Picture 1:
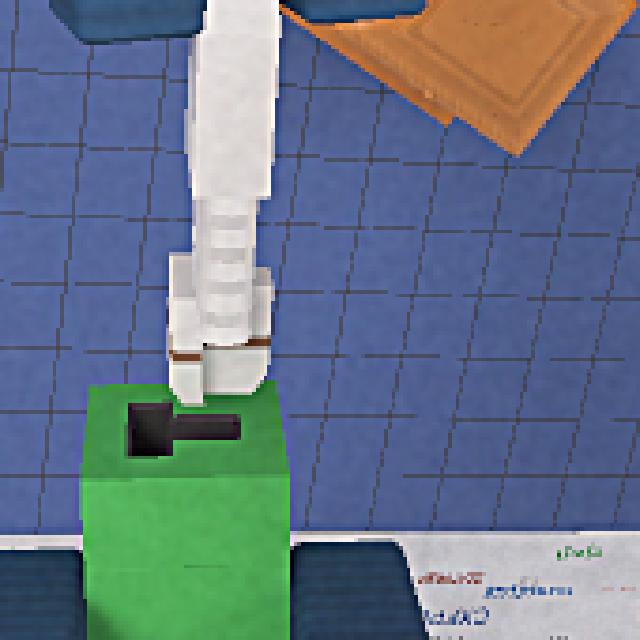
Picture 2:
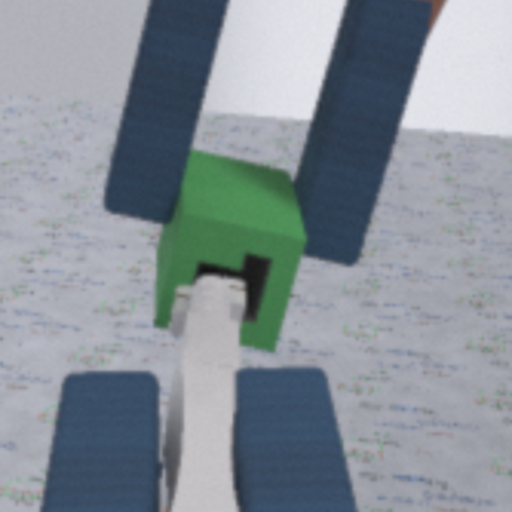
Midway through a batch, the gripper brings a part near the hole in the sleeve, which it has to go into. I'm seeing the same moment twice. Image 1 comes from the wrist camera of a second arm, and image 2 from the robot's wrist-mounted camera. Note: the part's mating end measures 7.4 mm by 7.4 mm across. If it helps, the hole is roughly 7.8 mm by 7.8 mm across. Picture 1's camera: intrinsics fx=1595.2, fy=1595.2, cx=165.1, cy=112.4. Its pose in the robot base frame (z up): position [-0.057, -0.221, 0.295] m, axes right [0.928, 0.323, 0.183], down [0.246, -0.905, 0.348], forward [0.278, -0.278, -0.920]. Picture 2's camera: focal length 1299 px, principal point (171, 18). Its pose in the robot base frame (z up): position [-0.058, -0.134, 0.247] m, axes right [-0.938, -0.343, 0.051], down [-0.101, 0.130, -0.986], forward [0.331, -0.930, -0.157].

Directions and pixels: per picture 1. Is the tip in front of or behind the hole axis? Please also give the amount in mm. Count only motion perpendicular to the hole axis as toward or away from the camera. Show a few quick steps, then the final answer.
Picture 1: tip at (216, 385), hole at (183, 427)
Picture 2: tip at (206, 298), hole at (229, 283)
Let g be the gap along the axis, d the offset away from picture 1's camera, and s the offset to the right in picture 1
s ≈ 2.5 mm
In picture 1 it looks 3.1 mm out along the axis: 0.88 g + 0.47 d - 0.01 s = 3.1
In picture 2 it looks 1.5 mm out along the axis: 0.42 g + 0.86 d - 0.3 s = 1.5
Solving: g = 2.9 mm, d = 1.2 mm
Final answer: 1.2 mm behind
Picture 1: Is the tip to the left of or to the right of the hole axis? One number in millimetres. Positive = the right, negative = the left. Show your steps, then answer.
Tip at (216, 385), hole at (183, 427)
Gap along the axis ≈ 2.8 mm
Pushed straight in, it lands at (216, 419)
Its miss has a component of 33.4 px to the right
Scale that way ≈ 13.16 px/mm
Offset = 33.4 / 13.16 = 2.5 mm
Final answer: 2.5
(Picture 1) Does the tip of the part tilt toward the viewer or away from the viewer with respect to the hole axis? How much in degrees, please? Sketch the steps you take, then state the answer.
If it were straight, the part would be seen about 63° from end-on
It's seen about 59° from end-on
Its rear end leans 63 - 59 = 4° toward the viewer, so its tip points away from the viewer
Final answer: 4 degrees away
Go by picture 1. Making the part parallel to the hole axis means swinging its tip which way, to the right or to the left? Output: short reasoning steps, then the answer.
Tip at (216, 385)
20 mm back along its center line: (227, 141)
If it were straight, that would be at (211, 134)
The difference has a component of 15.6 px to the right
At about 13.94 px/mm, that's 15.6 / 13.94 = 1.1 mm
Its rear end leans asin(1.1 / 20) = 3° that way, so its tip points to the left
Final answer: right
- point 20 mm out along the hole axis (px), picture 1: (177, 177)
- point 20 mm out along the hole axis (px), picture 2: (236, 366)
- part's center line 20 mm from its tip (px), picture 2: (203, 369)
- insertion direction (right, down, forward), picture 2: [0.01, -0.23, 0.97]
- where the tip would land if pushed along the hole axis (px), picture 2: (205, 288)
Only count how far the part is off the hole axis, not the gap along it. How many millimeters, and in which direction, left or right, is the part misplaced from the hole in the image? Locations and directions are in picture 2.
2.8 mm, left
